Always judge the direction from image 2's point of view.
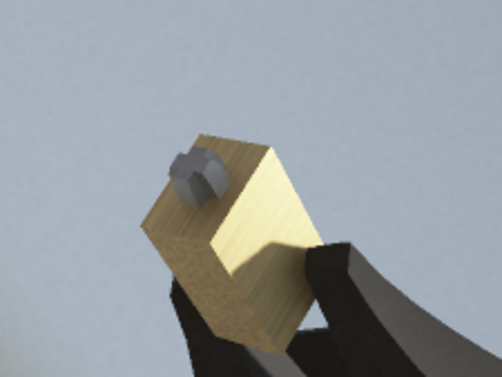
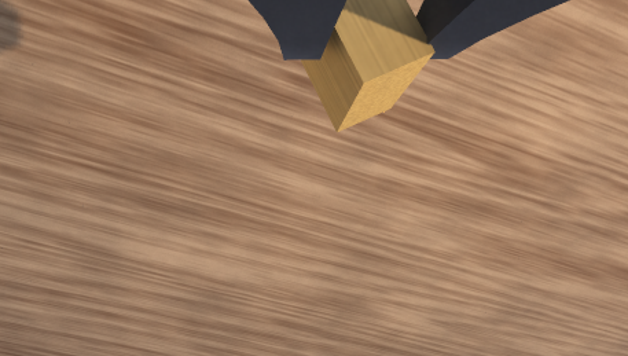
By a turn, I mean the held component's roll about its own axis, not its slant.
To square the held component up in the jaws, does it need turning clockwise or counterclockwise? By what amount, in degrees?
Clockwise, 24°
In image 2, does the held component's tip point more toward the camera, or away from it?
Away
